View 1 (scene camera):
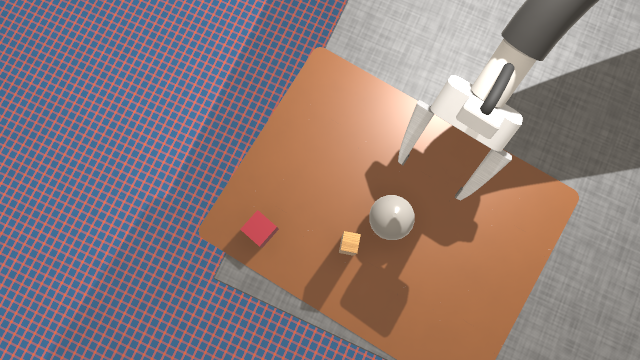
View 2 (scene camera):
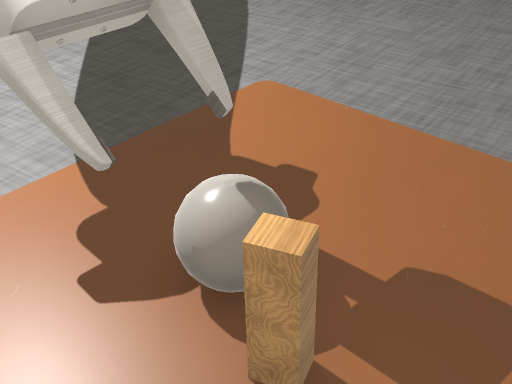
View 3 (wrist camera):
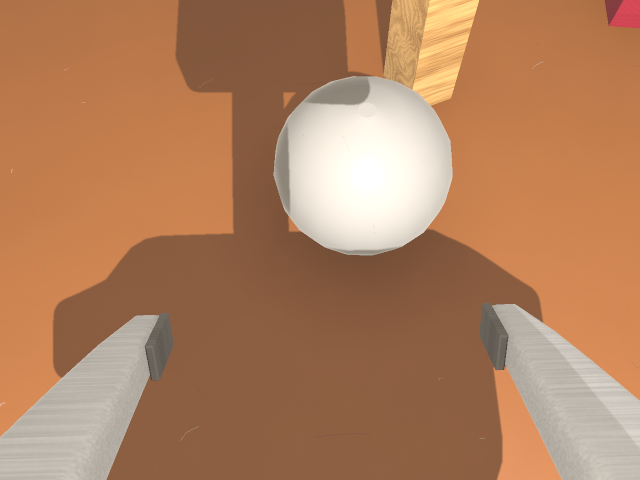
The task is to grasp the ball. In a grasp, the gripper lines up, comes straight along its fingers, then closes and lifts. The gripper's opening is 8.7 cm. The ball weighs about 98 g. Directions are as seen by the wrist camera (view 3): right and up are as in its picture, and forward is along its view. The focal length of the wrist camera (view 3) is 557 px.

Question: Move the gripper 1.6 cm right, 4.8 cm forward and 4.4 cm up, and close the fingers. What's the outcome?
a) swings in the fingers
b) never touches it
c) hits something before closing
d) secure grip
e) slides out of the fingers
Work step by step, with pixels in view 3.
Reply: Open fingertips: [248, 188] and [485, 181]
Their height above the table: 4.0 cm
Way in: clear.
The fingers overlap it by 2.1 cm from their tips.
Width at the pads: 6.1 cm
Once gripped, the pads press on it about 20° from head-on.
Weight: about 98 g
Center of mass: [362, 167]
The pads can hold that.
Answer: d
